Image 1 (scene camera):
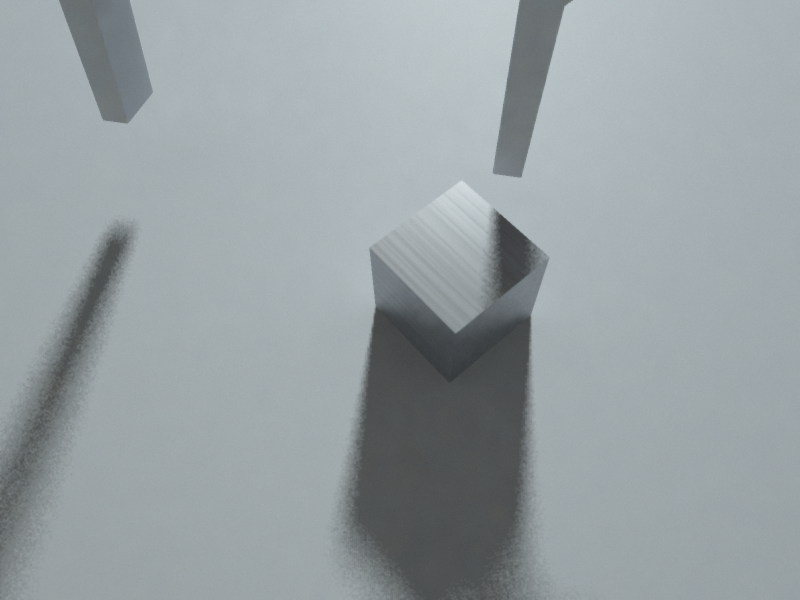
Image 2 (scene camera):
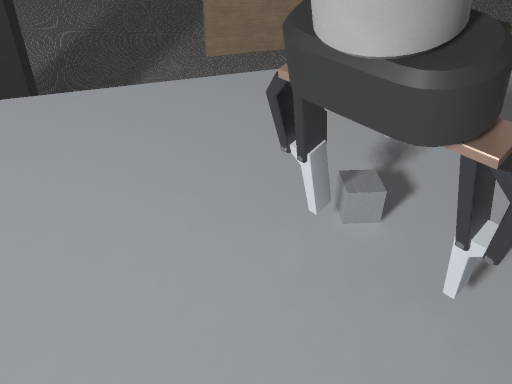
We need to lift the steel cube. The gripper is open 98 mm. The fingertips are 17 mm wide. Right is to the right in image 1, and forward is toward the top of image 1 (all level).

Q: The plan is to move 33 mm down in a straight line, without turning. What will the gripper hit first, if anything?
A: The table
